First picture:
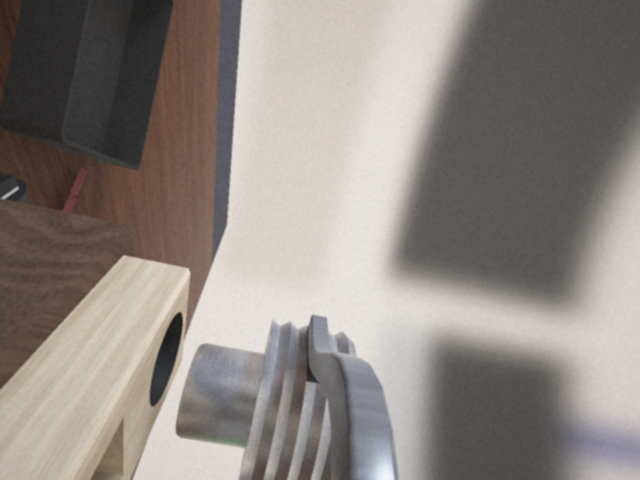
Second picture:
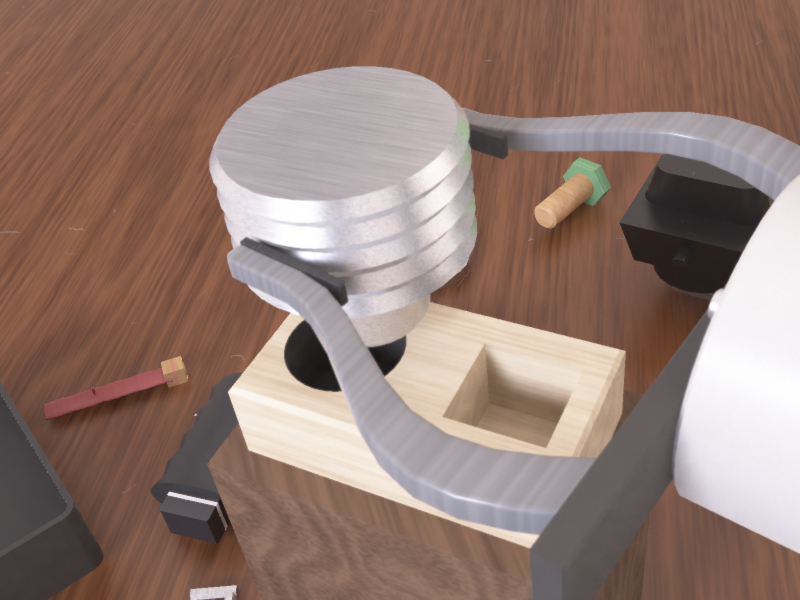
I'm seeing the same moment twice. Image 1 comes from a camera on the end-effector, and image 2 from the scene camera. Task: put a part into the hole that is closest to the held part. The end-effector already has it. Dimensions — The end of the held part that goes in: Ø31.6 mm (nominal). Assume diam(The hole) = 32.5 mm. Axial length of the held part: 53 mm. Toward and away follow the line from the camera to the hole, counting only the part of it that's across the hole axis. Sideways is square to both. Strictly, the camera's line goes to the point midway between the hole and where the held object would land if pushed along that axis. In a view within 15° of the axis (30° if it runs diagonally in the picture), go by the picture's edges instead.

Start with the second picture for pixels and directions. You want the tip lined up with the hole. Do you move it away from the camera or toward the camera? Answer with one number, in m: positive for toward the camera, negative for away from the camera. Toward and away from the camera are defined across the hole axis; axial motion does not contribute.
+0.002
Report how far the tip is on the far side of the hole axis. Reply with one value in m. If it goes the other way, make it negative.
+0.002
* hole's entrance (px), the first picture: (167, 357)
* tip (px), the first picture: (190, 387)
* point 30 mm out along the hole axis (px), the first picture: (251, 372)
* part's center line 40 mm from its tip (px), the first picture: (301, 406)
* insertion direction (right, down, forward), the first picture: [-0.97, -0.21, -0.09]
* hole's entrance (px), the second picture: (345, 345)
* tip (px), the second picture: (369, 305)
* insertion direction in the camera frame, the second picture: [0.12, 0.73, 0.67]
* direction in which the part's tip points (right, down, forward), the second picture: [0.12, 0.73, 0.67]
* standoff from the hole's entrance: 0.010 m
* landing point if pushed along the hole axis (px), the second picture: (375, 333)
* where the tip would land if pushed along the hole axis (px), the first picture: (161, 382)
